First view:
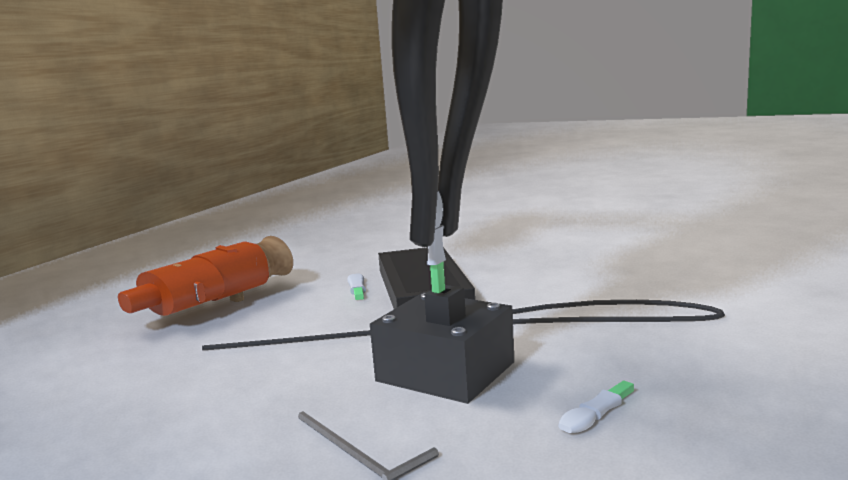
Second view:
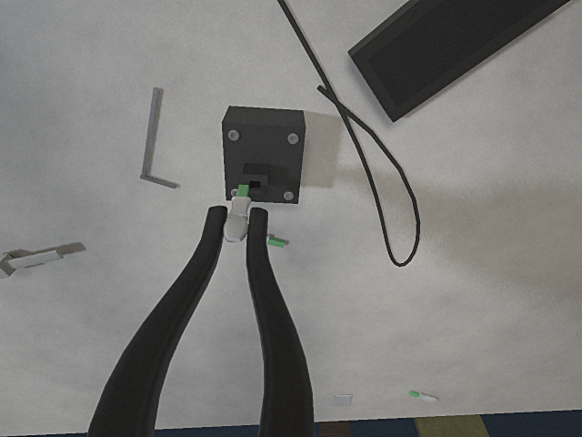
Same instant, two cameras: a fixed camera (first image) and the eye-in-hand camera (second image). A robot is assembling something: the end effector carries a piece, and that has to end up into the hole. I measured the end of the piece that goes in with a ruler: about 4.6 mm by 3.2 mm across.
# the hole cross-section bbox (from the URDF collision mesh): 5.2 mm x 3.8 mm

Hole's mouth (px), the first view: (444, 290)
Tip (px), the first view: (438, 290)
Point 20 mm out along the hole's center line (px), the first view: (440, 240)
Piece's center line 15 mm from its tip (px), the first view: (436, 252)
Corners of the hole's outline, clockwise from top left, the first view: (436, 292), (443, 288), (452, 289), (444, 293)
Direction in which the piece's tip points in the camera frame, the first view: [0.07, 0.96, 0.26]
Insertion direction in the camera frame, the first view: [0.07, 0.96, 0.26]
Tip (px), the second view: (243, 187)
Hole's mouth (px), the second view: (255, 184)
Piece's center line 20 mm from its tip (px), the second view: (239, 211)
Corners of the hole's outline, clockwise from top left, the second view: (249, 180), (260, 181), (260, 188), (249, 187)
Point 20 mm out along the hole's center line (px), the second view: (251, 208)
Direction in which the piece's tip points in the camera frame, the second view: [-0.01, -0.59, 0.81]
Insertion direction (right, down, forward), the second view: [-0.01, -0.59, 0.81]
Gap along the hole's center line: 2 mm
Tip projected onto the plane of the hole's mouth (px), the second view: (244, 185)
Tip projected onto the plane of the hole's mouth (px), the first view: (439, 295)
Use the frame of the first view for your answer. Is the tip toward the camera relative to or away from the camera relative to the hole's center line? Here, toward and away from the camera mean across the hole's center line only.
Toward
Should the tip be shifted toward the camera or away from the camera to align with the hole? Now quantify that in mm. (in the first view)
5 mm away
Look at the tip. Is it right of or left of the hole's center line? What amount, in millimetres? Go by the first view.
2 mm left
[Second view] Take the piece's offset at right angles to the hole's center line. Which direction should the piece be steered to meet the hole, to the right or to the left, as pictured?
It should be steered to the right.
